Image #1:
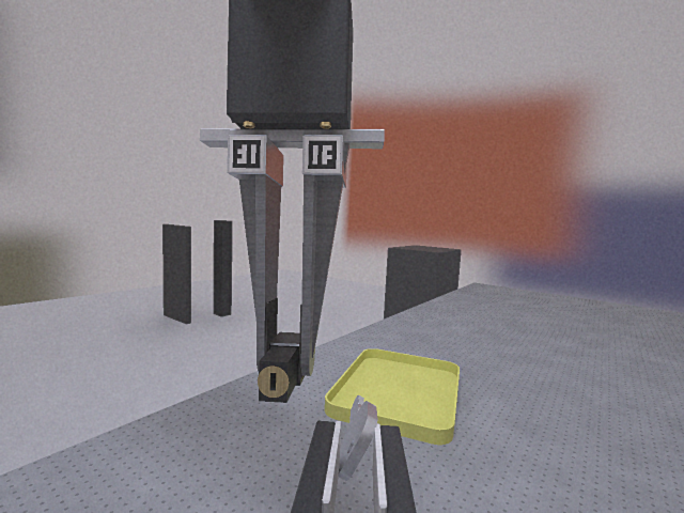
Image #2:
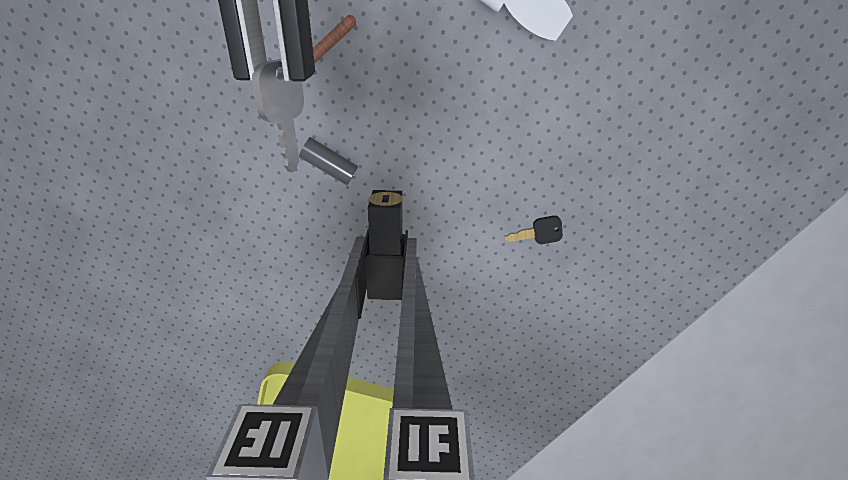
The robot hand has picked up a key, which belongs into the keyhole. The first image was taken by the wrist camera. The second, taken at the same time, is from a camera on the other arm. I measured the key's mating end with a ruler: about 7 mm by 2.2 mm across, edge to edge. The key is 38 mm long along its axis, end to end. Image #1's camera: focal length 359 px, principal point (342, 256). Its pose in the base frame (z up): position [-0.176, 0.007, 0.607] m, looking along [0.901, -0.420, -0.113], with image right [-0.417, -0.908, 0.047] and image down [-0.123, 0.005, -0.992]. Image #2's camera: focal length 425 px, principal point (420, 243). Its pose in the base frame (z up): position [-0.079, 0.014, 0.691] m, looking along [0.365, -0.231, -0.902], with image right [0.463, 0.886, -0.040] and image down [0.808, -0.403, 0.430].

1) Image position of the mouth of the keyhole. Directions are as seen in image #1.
(273, 381)

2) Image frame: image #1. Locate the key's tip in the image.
(358, 399)

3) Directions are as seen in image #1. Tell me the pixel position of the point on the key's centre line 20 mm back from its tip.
(357, 425)

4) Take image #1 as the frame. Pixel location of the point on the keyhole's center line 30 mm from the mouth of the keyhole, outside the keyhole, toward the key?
(248, 418)

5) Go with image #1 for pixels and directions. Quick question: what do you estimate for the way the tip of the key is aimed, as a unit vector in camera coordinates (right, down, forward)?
[0.06, 0.00, 1.00]

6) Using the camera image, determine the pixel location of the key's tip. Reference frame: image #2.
(291, 171)

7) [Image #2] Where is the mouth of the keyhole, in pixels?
(385, 198)

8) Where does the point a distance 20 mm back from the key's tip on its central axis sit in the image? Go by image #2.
(283, 116)

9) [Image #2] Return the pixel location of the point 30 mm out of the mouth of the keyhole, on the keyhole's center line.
(384, 118)

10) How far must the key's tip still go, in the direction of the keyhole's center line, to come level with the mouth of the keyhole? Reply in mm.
9.7 mm

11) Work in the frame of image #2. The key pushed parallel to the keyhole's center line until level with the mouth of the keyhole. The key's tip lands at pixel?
(295, 195)

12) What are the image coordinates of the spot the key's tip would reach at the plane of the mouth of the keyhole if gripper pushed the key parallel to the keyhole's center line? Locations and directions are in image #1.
(358, 388)

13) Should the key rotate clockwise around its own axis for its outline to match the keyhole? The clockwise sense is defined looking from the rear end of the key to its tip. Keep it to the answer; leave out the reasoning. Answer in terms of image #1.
No

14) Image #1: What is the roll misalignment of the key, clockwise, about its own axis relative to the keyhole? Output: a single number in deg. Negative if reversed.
27

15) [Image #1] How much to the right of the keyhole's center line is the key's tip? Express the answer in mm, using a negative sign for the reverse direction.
33.3

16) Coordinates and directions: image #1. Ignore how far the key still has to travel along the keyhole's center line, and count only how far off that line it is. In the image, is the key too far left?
No

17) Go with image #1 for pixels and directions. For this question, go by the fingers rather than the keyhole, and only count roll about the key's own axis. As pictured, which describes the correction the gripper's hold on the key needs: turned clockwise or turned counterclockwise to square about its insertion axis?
It needs to be turned counterclockwise.

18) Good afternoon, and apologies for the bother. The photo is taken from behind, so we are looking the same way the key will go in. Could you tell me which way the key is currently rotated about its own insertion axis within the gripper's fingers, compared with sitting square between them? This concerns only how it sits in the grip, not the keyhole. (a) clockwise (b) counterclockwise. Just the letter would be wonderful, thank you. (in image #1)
a

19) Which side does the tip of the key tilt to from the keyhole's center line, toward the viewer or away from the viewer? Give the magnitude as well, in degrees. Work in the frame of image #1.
2° away

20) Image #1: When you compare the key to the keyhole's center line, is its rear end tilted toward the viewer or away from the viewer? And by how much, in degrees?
2° toward
